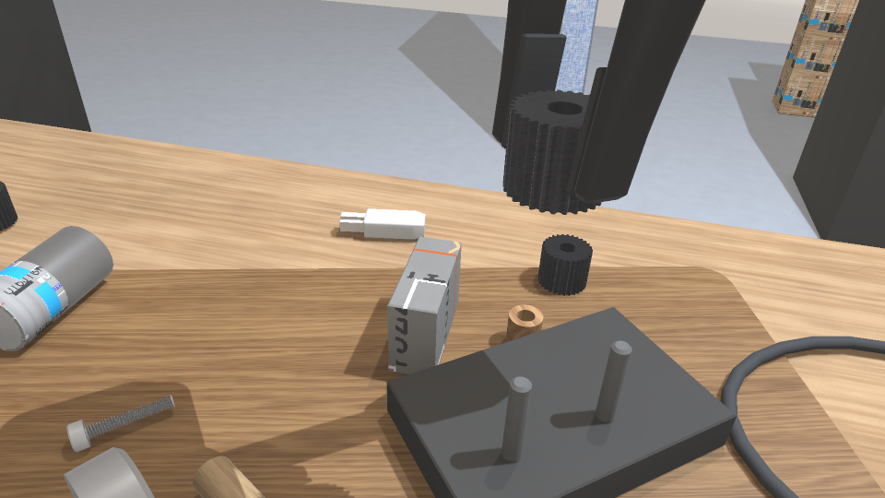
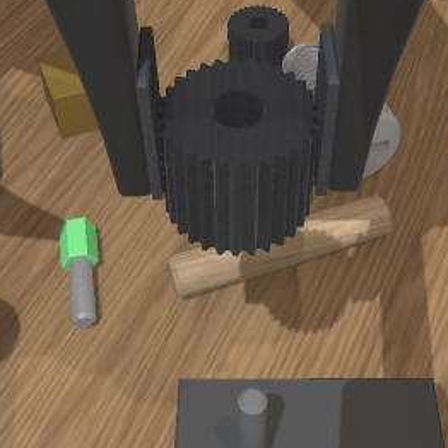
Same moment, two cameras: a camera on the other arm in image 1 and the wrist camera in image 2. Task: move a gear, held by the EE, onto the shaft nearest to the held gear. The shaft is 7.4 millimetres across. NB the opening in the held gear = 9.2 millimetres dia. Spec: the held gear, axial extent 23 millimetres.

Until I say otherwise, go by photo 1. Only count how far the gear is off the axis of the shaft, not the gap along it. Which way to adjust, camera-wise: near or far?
Far.
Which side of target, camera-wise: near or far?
Near.
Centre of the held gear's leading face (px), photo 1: (553, 189)
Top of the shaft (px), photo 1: (521, 382)
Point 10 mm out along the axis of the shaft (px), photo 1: (524, 360)
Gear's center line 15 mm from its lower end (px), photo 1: (560, 137)
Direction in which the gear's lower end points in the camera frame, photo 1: [-0.03, 0.84, 0.54]
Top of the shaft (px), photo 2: (252, 398)
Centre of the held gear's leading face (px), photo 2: (238, 198)
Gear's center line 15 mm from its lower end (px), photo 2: (238, 141)
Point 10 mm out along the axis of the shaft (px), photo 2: (252, 377)
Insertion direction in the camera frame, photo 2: [-0.01, 0.72, 0.69]
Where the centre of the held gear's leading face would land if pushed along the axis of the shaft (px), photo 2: (241, 397)
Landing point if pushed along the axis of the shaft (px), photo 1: (524, 387)
